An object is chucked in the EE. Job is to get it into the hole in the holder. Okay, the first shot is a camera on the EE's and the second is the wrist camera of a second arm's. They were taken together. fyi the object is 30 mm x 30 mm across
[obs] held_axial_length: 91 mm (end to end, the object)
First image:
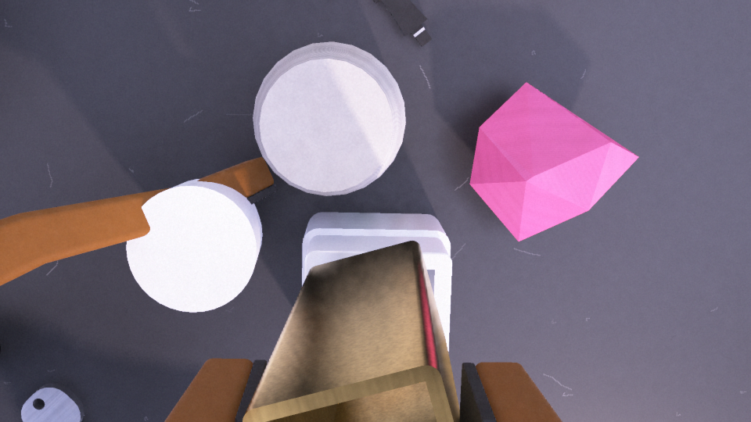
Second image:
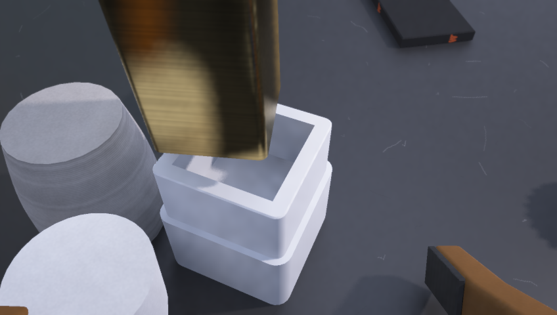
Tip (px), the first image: [377, 307]
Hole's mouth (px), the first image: [377, 323]
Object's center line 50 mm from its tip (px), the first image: [372, 378]
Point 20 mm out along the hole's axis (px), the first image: [379, 348]
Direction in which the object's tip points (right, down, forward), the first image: [0.02, -0.16, 0.99]
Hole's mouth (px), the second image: [246, 144]
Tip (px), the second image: [220, 114]
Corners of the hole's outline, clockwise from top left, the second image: [224, 97], [314, 125], [272, 201], [171, 164]
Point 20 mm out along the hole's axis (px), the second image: [242, 90]
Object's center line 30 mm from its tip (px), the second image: [203, 20]
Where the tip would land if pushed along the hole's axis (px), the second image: [223, 137]
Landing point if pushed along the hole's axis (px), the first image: [376, 297]

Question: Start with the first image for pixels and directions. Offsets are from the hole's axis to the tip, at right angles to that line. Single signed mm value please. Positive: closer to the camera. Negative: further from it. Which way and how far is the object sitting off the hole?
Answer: 7.1

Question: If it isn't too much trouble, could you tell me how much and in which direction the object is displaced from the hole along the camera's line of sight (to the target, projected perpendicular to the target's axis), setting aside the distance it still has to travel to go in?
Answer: 7.1 mm toward the camera

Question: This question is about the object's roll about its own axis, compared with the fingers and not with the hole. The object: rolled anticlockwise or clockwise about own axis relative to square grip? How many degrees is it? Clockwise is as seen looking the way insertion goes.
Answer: Anticlockwise, 17°

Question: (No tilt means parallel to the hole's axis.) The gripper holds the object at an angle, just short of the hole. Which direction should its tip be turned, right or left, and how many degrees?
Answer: Left, 3 degrees

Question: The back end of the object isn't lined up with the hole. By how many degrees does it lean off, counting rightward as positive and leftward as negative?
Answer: -3°

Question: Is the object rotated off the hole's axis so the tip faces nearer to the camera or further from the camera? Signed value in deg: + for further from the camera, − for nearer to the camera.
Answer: +1

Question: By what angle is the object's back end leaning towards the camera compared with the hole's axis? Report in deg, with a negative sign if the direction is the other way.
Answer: +1

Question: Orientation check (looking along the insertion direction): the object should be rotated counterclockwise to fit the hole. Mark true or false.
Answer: False

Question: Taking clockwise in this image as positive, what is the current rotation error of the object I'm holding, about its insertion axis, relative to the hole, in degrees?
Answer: -17°
